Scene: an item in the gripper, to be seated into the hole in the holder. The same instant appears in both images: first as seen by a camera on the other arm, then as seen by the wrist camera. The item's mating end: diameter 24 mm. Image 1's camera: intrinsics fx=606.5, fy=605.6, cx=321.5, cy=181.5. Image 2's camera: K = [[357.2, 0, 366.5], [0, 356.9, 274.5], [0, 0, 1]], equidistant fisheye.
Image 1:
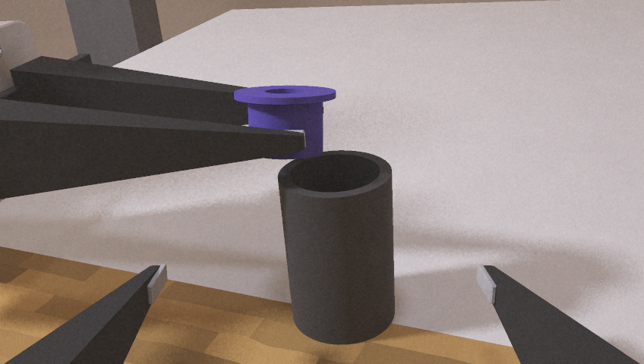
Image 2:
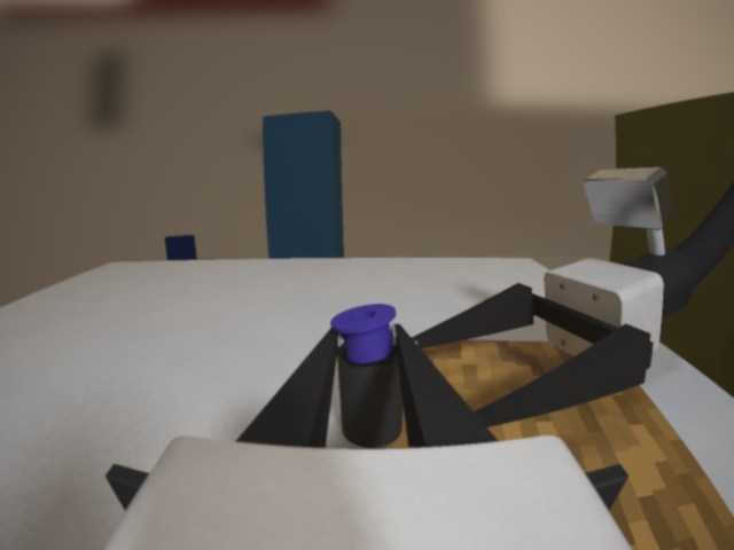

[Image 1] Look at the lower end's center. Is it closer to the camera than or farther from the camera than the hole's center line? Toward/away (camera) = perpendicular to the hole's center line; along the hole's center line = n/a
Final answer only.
Farther
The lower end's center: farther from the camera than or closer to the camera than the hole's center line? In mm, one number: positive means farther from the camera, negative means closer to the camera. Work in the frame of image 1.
4.0
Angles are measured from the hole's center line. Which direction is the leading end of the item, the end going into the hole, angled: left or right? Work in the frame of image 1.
left
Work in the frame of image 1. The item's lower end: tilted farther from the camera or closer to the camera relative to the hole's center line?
Closer
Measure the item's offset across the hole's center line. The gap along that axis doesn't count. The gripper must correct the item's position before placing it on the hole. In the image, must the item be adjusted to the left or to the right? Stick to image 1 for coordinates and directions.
To the right
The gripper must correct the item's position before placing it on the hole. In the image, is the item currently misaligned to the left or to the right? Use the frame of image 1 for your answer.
To the left
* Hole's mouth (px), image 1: (334, 172)
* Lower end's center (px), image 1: (286, 151)
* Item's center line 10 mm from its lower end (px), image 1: (285, 120)
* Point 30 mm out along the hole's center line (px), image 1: (328, 82)
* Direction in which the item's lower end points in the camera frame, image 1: [0.00, 0.96, 0.26]
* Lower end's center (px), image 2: (370, 351)
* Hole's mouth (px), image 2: (370, 350)
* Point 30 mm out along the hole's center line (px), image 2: (370, 298)
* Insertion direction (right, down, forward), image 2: [0.02, 0.97, 0.26]
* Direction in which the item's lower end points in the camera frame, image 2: [0.20, 0.95, 0.22]
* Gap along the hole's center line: 7.1 mm
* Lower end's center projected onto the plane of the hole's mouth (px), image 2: (370, 363)
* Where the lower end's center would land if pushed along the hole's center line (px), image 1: (288, 171)
